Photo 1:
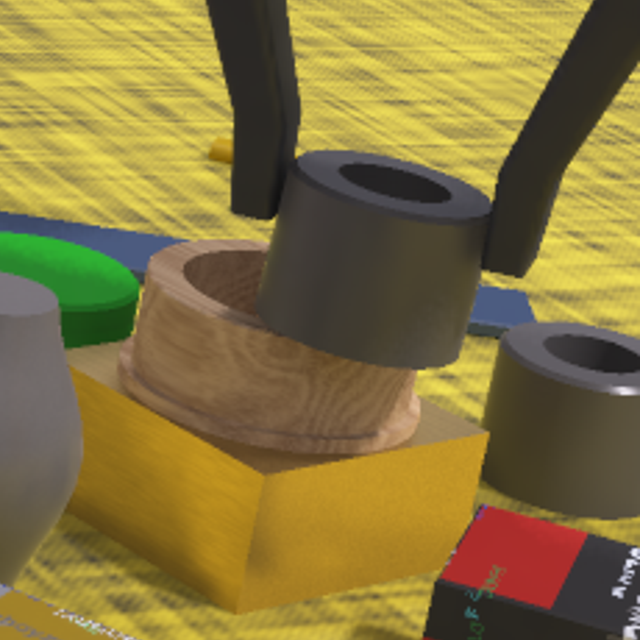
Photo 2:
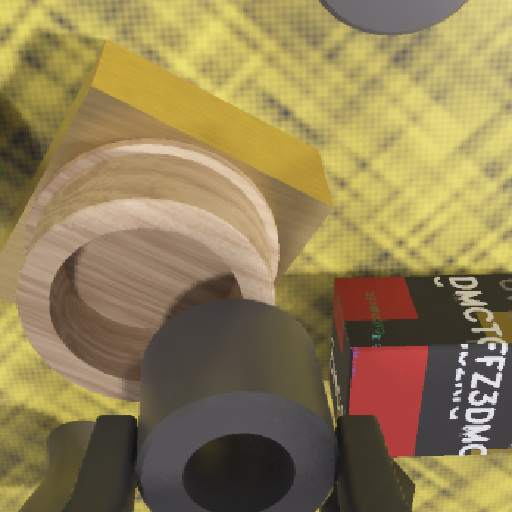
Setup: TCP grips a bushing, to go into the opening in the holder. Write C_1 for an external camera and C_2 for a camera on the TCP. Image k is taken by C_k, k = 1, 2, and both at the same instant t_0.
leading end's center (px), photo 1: (356,329)
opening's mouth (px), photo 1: (287,288)
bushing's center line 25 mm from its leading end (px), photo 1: (393,190)
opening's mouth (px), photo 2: (146,309)
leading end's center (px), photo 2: (229,370)
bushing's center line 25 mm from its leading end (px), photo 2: (238,469)
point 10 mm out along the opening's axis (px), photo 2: (142,345)
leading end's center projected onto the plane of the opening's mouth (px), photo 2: (229,366)
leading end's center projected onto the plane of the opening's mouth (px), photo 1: (355,335)
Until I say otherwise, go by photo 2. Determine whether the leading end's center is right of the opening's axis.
yes
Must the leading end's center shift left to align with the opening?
yes
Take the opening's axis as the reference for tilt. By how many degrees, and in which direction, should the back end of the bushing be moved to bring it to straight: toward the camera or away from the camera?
2°, away from the camera
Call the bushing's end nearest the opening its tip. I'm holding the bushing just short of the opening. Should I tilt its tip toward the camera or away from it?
Toward the camera.
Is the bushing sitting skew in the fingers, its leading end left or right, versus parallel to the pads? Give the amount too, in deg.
left, 4 degrees
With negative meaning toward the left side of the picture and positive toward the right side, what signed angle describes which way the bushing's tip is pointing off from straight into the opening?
-2°
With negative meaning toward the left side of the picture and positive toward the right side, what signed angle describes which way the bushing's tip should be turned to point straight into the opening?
+2°
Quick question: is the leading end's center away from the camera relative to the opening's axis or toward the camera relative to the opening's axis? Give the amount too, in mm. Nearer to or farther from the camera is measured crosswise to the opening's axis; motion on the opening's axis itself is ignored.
away, 14.1 mm
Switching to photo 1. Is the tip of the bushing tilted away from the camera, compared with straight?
No
